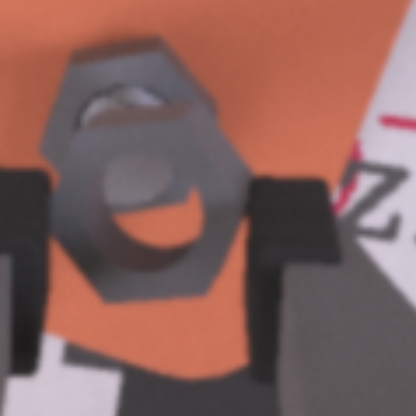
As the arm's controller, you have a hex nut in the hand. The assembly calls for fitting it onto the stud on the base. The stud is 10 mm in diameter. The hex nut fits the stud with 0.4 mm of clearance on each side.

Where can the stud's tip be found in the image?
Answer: (126, 157)
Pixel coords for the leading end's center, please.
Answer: (161, 189)
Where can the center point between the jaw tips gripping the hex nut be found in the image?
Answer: (148, 235)
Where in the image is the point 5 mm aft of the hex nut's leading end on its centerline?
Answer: (150, 203)
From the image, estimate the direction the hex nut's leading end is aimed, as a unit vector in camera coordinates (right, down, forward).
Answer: [0.20, -0.28, 0.94]
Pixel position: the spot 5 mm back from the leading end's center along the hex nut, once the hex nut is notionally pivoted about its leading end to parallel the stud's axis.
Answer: (161, 204)
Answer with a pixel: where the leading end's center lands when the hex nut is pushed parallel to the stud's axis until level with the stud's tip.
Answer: (162, 158)
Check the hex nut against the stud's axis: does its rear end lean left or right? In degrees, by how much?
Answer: left, 12°
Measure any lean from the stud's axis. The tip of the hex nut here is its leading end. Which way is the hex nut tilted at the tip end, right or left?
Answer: Right
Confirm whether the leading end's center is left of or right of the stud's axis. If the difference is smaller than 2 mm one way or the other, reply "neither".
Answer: right
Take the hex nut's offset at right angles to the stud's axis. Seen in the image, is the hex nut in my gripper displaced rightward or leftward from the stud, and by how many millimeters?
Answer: Rightward, 4 mm
